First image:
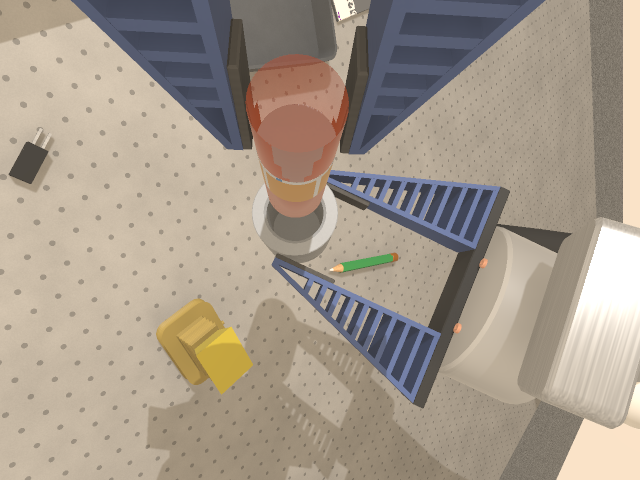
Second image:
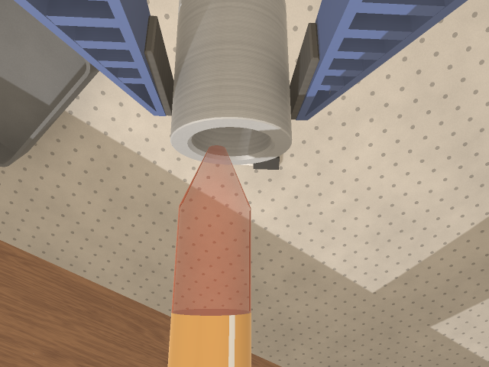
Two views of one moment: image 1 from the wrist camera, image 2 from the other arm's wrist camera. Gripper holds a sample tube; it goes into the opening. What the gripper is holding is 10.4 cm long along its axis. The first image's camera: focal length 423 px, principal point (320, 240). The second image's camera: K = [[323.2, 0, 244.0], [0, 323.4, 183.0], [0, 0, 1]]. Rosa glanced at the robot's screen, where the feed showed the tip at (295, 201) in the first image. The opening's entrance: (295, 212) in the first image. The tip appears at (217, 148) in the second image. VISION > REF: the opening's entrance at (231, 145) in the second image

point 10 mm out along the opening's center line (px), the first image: (294, 208)
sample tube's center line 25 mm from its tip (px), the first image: (295, 187)
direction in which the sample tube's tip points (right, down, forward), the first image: [-0.06, 0.12, 0.99]
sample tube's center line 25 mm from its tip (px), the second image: (214, 221)
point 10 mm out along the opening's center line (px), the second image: (231, 174)
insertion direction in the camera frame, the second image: [0.00, -0.96, 0.27]
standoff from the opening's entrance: 0.2 mm
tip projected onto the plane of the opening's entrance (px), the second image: (217, 148)
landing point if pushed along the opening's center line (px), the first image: (295, 201)
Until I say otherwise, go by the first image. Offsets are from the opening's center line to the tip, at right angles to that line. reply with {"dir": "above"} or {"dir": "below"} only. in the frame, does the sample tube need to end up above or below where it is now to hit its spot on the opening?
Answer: {"dir": "below"}
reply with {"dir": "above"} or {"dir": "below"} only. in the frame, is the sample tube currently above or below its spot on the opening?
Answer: {"dir": "above"}
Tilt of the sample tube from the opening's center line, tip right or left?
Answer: left
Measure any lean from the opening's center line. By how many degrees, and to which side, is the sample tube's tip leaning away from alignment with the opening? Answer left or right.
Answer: 2 degrees, left
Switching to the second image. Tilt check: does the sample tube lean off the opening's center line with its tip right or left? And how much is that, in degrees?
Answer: 1° right
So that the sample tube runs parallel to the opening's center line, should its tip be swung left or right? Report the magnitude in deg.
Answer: 1° left
